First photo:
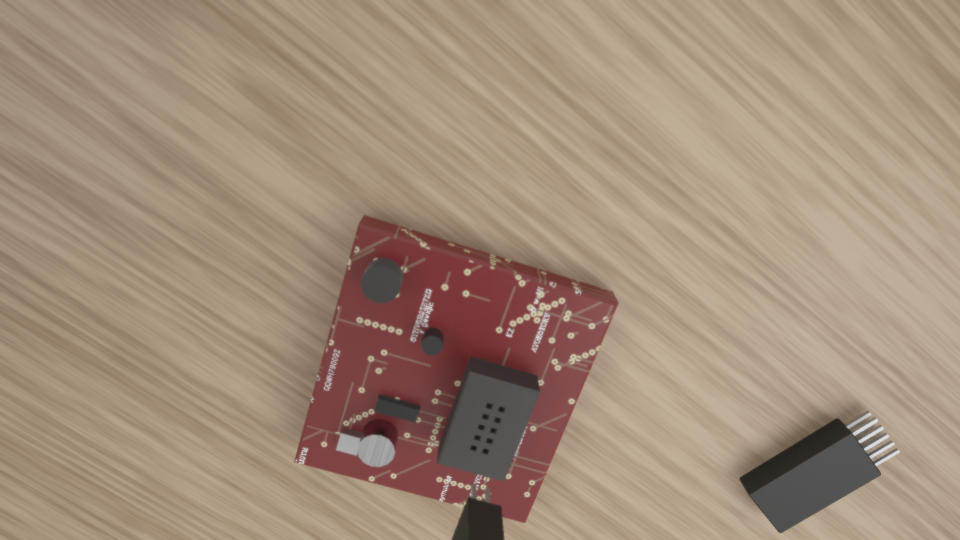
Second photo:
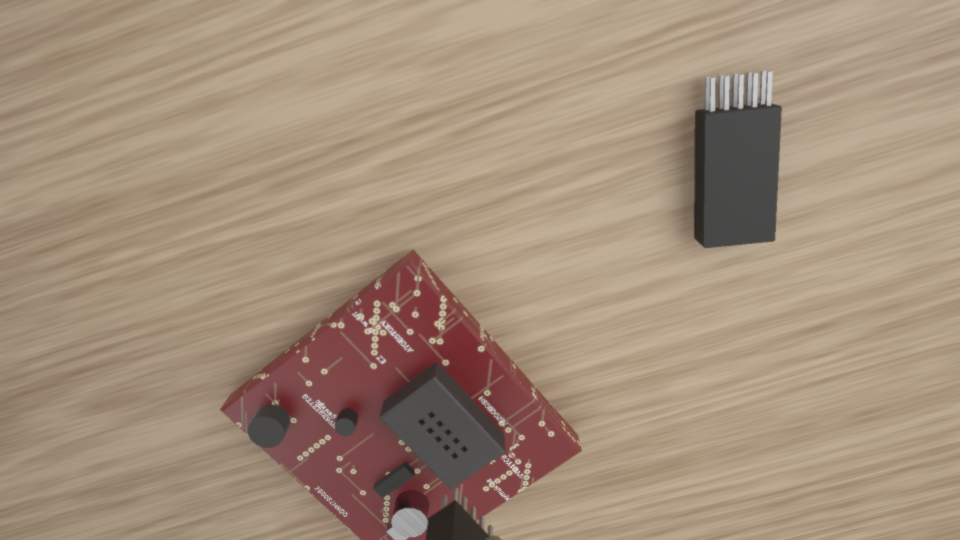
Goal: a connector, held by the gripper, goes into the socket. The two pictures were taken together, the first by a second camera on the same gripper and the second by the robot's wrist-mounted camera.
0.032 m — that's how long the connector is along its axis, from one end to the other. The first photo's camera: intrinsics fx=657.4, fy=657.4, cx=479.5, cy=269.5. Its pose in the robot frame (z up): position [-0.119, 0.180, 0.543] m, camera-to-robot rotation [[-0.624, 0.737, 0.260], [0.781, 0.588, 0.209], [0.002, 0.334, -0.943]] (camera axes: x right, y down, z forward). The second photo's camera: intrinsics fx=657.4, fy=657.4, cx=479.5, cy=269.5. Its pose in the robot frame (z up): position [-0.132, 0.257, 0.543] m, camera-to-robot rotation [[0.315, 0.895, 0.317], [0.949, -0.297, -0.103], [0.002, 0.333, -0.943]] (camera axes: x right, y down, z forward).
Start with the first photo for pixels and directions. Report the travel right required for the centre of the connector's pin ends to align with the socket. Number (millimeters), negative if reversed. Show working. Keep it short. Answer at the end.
Tip at [471, 510], socket at [487, 429]
Gap along the axis ≈ 13.9 mm
Pushed straight in, it lands at [472, 463]
Its miss has a component of 15.1 px left
Scale that way ≈ 4.97 px/mm
Offset = 15.1 / 4.97 = 3.0 mm
Answer: 3.0
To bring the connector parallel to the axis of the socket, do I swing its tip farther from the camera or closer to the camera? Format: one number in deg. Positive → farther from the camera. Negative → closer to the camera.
-2
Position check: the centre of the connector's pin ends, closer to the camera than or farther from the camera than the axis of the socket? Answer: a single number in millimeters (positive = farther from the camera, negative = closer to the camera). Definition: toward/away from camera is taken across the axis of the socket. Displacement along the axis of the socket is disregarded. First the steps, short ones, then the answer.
The first photo: tip at [471, 510], socket at [487, 429]
The second photo: tip at [467, 511], socket at [442, 436]
Let g be the gap along the axis, d the offset away from the first photo's camera, and s the offset to the right in the first photo
s ≈ -3.0 mm
In the first photo it looks 14.3 mm out along the axis: 0.55 g + 0.84 d + 0.02 s = 14.3
In the second photo it looks 5.8 mm across the axis (right is positive): 0.89 d + 0.46 s = 5.8
Solving: g = 13.8 mm, d = 8.1 mm
Answer: 8.1
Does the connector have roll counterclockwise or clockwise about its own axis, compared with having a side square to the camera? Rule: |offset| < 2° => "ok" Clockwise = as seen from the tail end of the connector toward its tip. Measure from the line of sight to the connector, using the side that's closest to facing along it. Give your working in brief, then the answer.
Across its tip, its midline runs from [463, 507] to [480, 512]
Square to the camera, that would run from [462, 510] to [480, 509]
So it's rolled about 19° clockwise
Answer: clockwise
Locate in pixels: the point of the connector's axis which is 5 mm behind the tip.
[472, 528]
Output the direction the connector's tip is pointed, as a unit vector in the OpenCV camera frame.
[-0.03, -0.30, 0.95]
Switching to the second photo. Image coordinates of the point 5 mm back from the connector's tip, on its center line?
[466, 530]
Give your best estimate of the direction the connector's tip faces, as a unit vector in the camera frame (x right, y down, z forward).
[0.01, -0.30, 0.95]
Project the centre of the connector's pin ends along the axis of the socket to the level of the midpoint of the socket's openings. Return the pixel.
[468, 465]
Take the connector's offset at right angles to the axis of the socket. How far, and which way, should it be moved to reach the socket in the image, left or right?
5.5 mm left
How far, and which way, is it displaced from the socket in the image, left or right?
5.5 mm right
